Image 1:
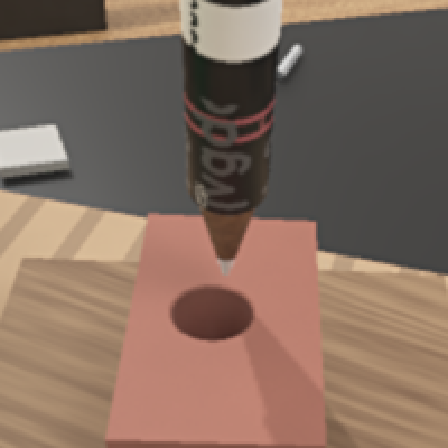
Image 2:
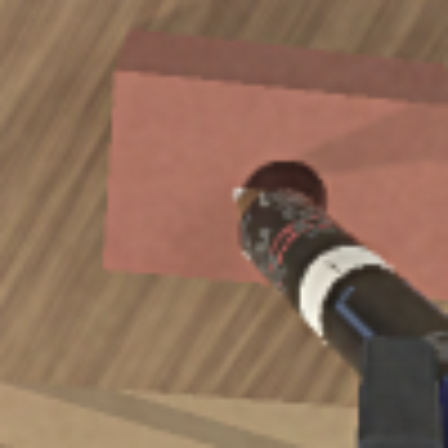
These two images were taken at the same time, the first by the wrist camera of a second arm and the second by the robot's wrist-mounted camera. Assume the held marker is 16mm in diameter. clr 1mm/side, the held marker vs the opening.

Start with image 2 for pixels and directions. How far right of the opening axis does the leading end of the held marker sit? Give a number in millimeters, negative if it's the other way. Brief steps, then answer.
Leading end at (238, 191), opening at (285, 203)
Gap along the axis ≈ 3.2 mm
Pushed straight in, it lands at (238, 187)
Its miss has a component of 44.7 px left
Scale that way ≈ 4.88 px/mm
Offset = 44.7 / 4.88 = 9.2 mm
So: -9.2

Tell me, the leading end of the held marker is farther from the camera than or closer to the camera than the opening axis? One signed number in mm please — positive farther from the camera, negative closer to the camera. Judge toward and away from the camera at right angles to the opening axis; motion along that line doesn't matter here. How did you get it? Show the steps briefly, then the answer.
Image 2: leading end at (238, 191), opening at (285, 203)
Image 1: leading end at (225, 272), opening at (212, 311)
Let g be the gap along the axis, d the offset away from image 2's camera, and s the offset to the right in image 2
s ≈ -9.2 mm
In image 2 it looks -3.9 mm out along the axis: 0.27 g + 0.96 d + 0.05 s = -3.9
In image 1 it looks 8.8 mm out along the axis: 0.76 g - 0.1 d - 0.64 s = 8.8
Solving: g = 3.2 mm, d = -4.5 mm
So: -4.5

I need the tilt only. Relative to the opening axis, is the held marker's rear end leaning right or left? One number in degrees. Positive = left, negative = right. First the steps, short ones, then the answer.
Leading end at (238, 191)
50 mm back along its center line: (316, 264)
If it were straight, that would be at (243, 265)
The difference has a component of 72.9 px right
At about 5.8 px/mm, that's 72.9 / 5.8 = 12.6 mm
Its rear end leans asin(12.6 / 50) = 15° that way, so its leading end points left
So: -15

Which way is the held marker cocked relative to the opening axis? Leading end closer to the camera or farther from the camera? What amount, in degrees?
closer, 2 deg
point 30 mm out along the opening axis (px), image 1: (211, 195)
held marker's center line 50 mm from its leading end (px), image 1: (229, 101)
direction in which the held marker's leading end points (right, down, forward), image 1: [-0.09, 0.53, 0.84]
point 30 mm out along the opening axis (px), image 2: (292, 245)
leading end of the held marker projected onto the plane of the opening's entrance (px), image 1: (225, 283)

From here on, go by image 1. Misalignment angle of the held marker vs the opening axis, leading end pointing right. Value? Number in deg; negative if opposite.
0

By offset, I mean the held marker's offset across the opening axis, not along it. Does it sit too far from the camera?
Yes.

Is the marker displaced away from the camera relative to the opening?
Yes
